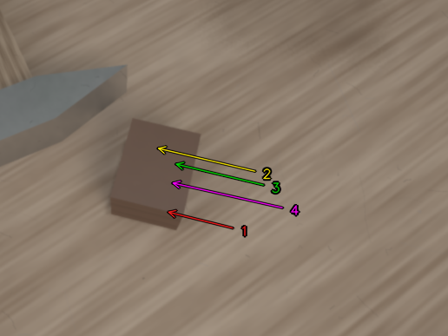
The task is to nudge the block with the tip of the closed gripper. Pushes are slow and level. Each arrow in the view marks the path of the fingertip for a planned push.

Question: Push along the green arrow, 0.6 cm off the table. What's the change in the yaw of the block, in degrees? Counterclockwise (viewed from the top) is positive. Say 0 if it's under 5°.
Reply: 25
